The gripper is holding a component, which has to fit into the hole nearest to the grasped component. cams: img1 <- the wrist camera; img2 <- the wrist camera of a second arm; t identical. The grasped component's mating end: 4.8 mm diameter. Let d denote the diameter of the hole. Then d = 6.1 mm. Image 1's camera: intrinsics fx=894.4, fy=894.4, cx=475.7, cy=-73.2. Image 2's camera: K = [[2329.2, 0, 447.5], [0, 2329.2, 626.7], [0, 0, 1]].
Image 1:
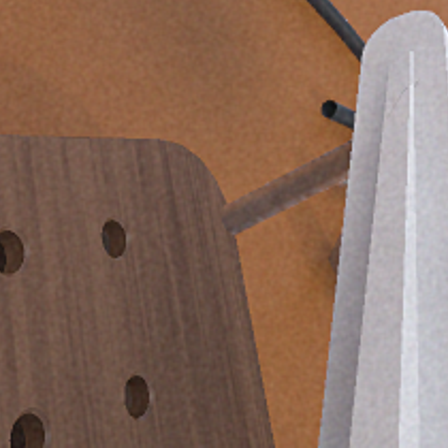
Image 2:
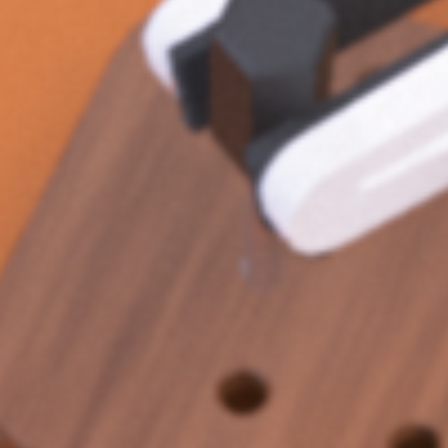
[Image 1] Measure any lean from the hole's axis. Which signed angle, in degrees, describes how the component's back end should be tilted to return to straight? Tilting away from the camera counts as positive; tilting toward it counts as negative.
+9°

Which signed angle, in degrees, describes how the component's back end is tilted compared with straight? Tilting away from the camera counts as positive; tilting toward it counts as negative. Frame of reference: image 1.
-9°

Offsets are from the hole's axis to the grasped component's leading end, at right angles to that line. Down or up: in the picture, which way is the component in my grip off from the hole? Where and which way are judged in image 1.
down

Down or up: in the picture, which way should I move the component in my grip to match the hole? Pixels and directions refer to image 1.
up

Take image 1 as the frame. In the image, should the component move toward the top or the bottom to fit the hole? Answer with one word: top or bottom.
top

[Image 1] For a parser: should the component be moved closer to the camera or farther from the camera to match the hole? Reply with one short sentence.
It should be moved farther from the camera.

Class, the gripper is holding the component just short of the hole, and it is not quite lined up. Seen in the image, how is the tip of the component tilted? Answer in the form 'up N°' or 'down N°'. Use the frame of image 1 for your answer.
down 7°
